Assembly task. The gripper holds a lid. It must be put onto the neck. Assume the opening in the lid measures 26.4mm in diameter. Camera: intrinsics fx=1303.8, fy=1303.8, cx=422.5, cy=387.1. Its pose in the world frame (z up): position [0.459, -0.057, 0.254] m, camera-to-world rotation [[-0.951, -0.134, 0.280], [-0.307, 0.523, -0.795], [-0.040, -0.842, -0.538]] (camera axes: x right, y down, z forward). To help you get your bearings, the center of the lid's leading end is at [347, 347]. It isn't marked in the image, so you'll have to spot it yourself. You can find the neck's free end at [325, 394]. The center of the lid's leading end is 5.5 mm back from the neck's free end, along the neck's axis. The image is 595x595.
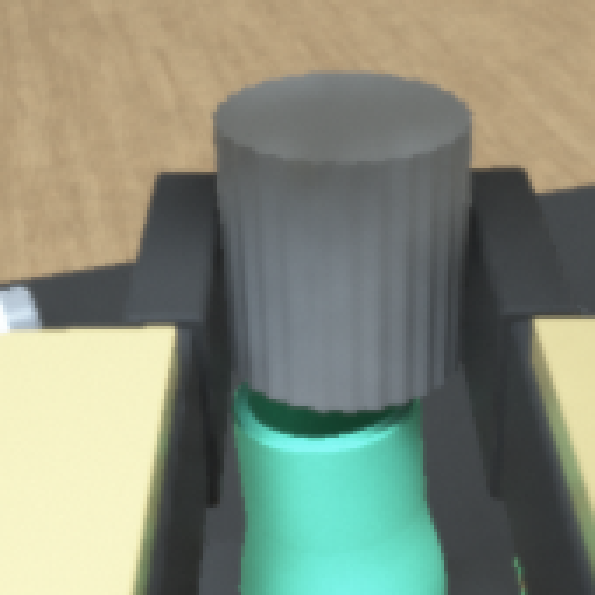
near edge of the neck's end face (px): [329, 445]
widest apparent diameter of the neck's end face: 181 px
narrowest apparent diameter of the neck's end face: 97 px
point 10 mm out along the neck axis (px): [319, 328]
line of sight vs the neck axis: 57°
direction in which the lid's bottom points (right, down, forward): [-0.02, 0.85, 0.53]
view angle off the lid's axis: 60°
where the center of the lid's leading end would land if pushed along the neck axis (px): [349, 383]
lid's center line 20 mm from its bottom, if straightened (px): [335, 207]
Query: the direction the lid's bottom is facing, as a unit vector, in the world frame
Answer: [0.05, 0.03, -1.00]
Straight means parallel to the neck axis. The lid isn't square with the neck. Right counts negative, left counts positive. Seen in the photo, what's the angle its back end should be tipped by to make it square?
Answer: 3°
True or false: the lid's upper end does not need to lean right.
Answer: true
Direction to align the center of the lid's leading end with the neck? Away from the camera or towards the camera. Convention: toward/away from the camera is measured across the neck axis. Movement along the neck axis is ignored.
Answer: towards
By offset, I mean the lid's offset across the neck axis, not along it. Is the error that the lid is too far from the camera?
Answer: Yes
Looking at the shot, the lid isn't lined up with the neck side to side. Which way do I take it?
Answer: Left
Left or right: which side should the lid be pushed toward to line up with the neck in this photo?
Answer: left
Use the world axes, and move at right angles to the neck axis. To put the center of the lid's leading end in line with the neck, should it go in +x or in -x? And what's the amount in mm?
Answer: 2 mm +x
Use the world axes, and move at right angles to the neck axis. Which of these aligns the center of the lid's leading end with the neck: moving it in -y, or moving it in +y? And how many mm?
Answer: 3 mm +y
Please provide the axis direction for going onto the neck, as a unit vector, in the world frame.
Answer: [0.00, 0.00, -1.00]
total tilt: 3°
